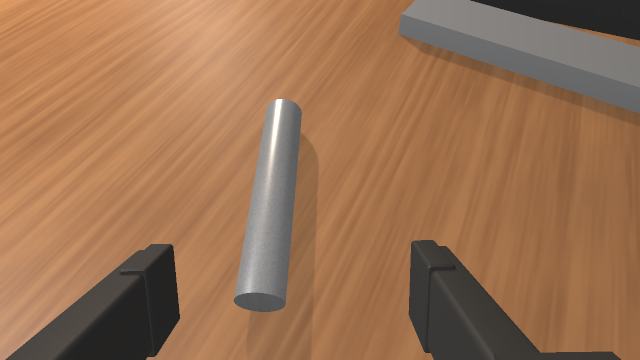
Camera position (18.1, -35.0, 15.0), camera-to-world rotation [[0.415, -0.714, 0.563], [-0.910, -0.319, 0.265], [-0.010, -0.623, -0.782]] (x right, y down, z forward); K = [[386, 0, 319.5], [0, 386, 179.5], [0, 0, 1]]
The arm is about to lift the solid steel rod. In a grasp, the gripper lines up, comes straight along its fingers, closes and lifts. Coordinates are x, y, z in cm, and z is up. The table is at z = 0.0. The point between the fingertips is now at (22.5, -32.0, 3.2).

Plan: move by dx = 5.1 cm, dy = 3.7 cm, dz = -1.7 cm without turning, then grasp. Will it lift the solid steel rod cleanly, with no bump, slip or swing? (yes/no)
yes

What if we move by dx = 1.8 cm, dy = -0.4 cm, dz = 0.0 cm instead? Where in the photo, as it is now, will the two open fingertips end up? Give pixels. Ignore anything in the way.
(219, 242) and (435, 238)

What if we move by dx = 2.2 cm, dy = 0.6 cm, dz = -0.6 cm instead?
(205, 231) and (407, 228)
